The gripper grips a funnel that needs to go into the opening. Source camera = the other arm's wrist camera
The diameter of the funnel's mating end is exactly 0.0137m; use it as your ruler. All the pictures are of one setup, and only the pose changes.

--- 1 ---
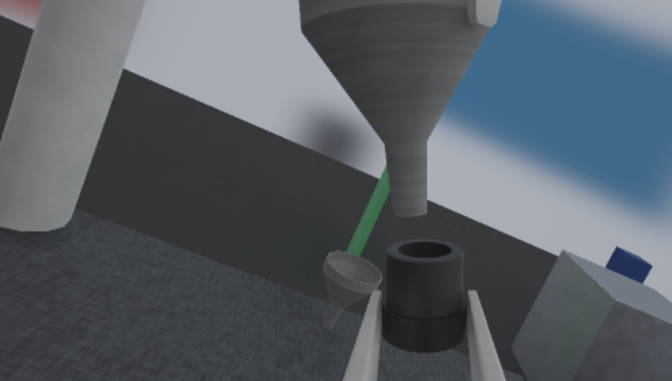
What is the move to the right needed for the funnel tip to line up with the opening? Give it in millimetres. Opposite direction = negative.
+4.9

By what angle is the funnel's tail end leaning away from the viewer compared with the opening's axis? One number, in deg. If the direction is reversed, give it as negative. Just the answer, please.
+2

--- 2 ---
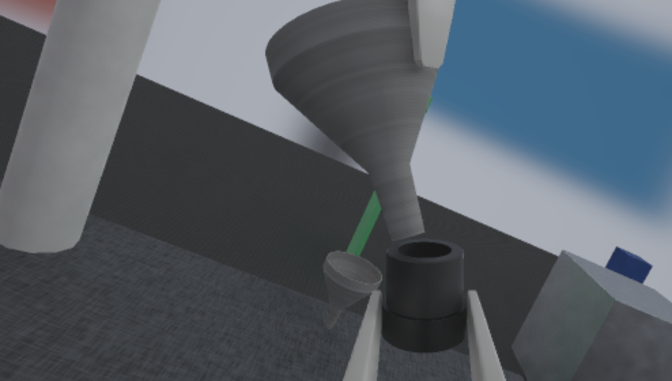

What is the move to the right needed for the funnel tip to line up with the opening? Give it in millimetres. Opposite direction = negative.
+5.3

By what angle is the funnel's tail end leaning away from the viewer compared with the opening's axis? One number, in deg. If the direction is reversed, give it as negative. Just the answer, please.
+13

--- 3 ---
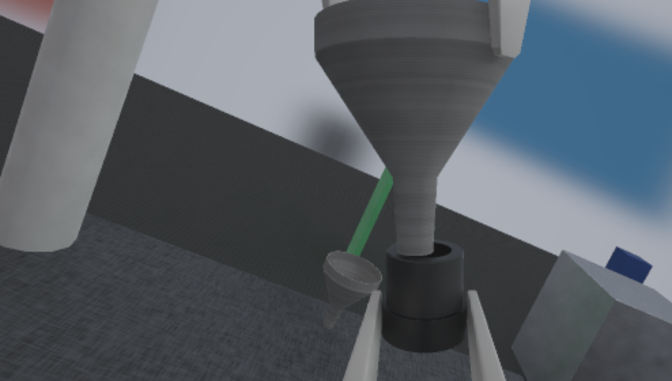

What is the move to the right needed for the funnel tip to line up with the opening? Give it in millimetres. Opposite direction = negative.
+3.1

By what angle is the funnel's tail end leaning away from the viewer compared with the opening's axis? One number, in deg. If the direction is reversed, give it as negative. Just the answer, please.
+4

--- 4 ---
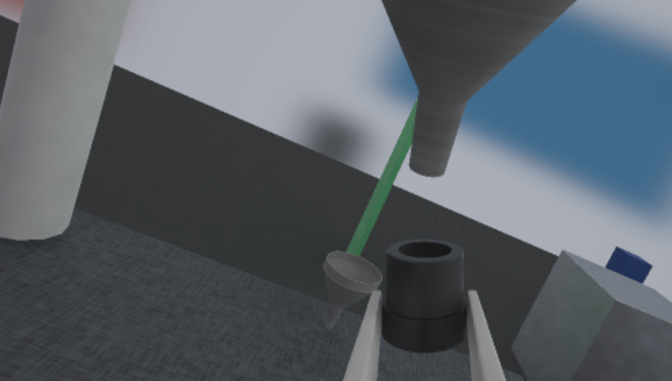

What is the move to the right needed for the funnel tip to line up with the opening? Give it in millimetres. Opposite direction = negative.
-0.2

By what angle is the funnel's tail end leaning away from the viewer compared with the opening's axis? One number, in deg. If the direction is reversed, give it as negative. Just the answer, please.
-18

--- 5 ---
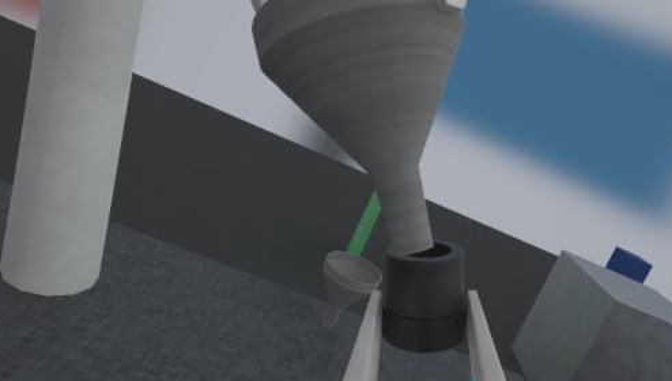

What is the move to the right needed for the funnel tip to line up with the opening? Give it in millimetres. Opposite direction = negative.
+3.2

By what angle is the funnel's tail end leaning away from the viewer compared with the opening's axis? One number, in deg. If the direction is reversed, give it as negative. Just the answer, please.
+11

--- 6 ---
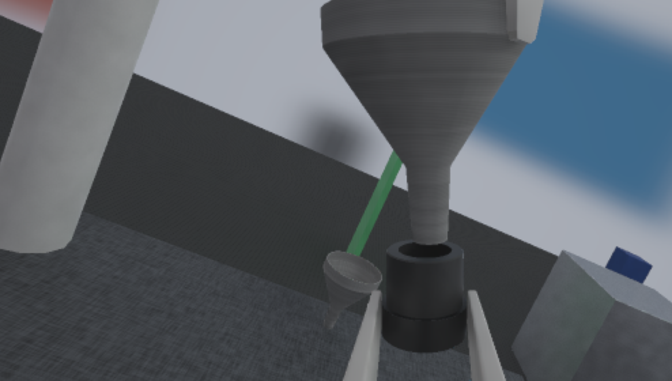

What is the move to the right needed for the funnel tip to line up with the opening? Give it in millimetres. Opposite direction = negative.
-1.5

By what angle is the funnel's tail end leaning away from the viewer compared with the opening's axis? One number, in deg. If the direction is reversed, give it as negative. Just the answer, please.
-2

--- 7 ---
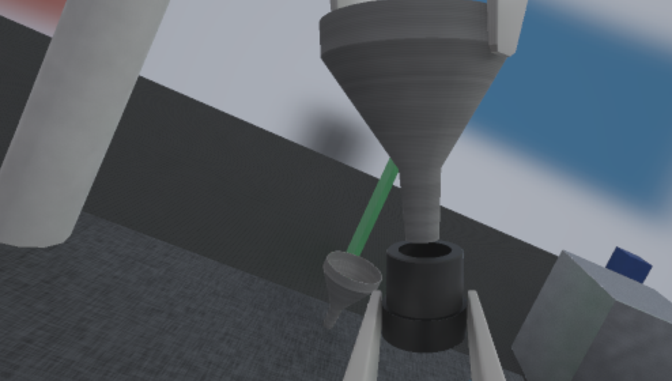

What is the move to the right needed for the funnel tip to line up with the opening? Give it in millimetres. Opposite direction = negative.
+0.9

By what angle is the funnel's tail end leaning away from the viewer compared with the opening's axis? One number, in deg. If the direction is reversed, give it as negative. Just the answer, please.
+2
